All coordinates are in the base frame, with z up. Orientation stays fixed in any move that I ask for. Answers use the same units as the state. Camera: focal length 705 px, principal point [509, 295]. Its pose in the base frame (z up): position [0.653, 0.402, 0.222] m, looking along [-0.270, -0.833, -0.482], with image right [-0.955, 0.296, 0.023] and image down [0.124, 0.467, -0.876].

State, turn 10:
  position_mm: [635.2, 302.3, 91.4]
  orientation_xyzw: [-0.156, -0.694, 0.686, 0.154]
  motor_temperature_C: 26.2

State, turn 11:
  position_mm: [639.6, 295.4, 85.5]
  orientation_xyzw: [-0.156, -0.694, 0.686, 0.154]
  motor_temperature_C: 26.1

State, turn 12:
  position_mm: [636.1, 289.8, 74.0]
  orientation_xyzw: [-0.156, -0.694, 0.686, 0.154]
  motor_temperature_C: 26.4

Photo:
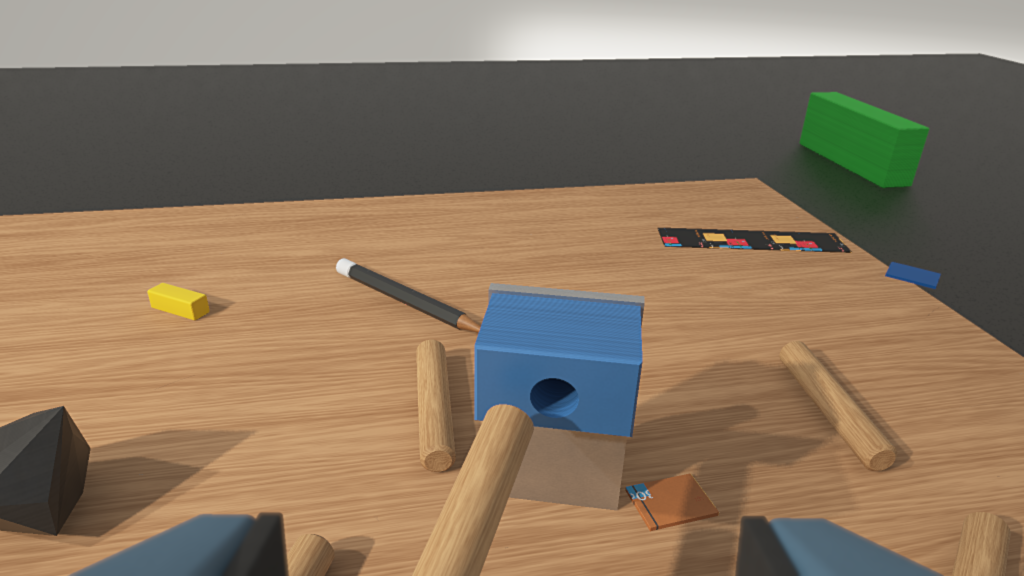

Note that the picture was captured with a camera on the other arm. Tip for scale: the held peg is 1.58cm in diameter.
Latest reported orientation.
[-0.156, -0.694, 0.686, 0.154]
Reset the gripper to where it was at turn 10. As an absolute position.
[635.2, 302.3, 91.4]
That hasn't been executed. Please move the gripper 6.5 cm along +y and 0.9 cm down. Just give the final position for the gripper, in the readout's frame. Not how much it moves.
[636.1, 354.8, 65.0]
